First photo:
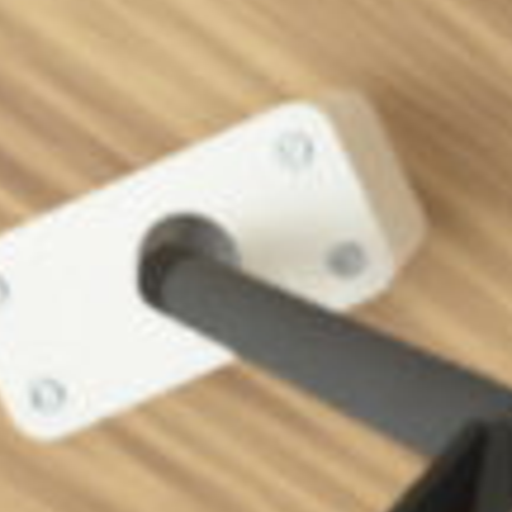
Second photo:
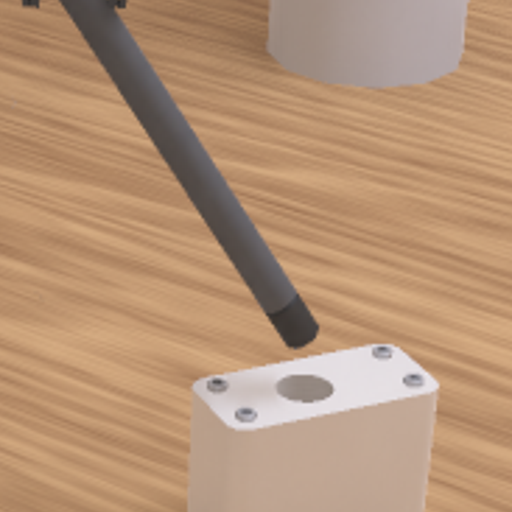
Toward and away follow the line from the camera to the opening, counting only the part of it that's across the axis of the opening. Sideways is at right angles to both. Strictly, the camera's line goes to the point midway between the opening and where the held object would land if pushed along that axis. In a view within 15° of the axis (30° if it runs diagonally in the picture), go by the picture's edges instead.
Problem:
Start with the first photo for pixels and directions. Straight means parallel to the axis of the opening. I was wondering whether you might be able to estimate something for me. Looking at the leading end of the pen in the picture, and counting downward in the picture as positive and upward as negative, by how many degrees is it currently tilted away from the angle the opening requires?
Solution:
-18°
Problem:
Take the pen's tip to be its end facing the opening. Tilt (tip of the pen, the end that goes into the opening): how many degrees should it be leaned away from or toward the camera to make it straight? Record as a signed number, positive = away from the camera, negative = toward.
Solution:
-29°
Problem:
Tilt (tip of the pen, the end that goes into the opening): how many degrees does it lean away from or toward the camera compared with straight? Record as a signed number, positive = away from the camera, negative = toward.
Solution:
29°
